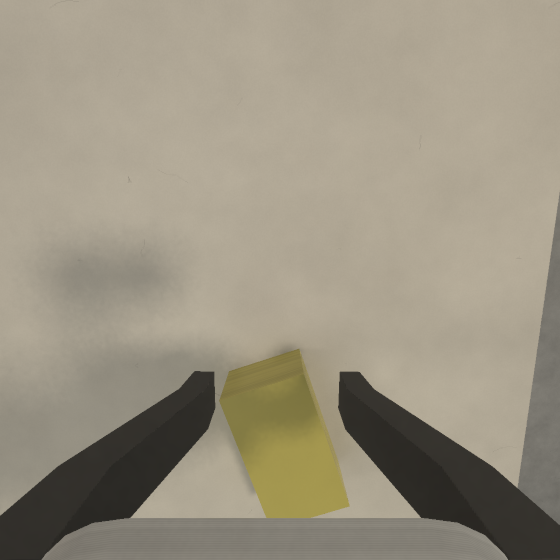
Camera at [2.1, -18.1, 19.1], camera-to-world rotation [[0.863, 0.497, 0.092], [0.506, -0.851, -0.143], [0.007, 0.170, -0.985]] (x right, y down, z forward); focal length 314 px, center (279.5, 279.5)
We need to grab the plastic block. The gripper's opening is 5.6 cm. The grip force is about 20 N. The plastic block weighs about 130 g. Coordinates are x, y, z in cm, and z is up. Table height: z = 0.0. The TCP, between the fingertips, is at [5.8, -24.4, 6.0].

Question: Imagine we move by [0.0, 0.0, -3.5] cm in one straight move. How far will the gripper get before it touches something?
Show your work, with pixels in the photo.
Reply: Path of the gripper's tip: [276, 390] to [277, 357]
Height above the table: 6.0 cm to 2.4 cm
Nothing is in the way.
Answer: All the way
